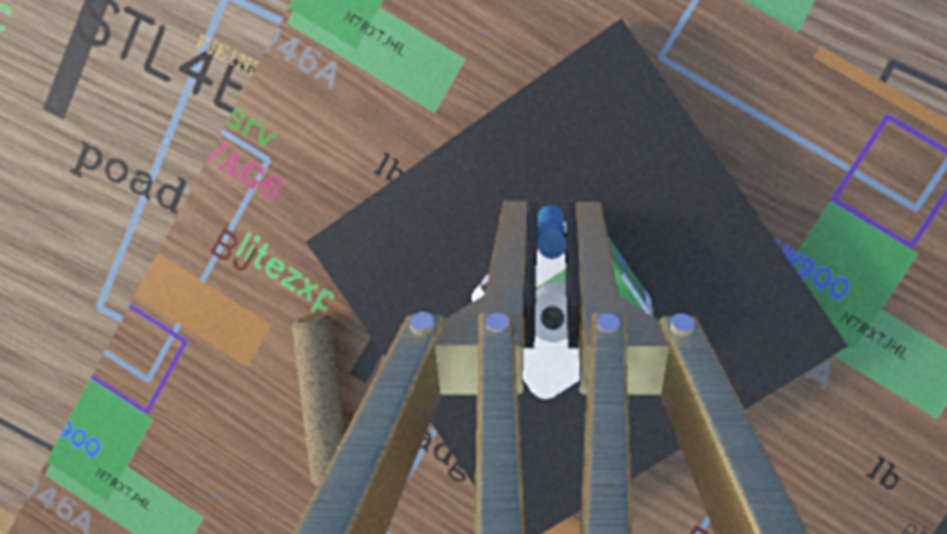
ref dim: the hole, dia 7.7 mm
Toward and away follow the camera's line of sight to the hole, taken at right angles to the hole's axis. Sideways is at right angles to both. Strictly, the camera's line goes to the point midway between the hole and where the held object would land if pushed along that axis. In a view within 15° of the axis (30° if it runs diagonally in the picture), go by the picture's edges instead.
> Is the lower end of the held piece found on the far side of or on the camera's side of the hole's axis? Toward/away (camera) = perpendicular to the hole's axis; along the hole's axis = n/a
camera's side
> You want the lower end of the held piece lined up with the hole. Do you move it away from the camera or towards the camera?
away
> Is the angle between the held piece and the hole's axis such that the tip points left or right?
left
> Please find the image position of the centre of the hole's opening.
[552, 317]
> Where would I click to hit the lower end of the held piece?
[550, 217]
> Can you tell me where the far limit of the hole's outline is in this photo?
[547, 329]
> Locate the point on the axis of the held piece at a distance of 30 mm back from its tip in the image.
[551, 239]
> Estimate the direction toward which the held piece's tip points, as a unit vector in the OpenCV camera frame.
[-0.03, -0.07, 1.00]
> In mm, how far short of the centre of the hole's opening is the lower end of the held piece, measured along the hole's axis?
3 mm
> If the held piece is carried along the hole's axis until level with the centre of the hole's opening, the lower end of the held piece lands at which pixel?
[551, 215]
